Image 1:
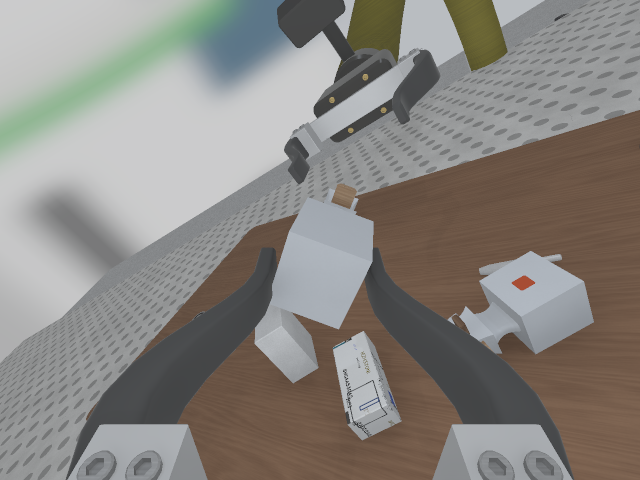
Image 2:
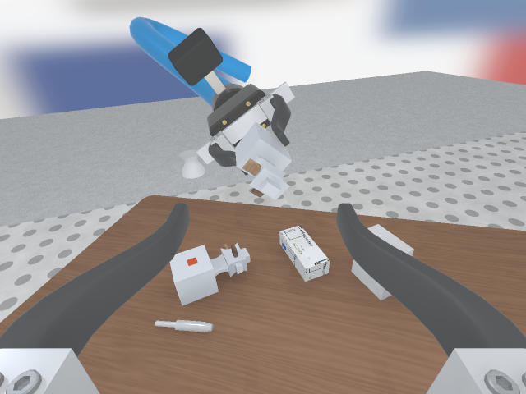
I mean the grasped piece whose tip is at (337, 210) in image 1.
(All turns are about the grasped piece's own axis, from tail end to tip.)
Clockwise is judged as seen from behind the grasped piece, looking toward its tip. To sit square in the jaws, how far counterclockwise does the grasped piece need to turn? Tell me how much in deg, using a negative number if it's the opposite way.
+18
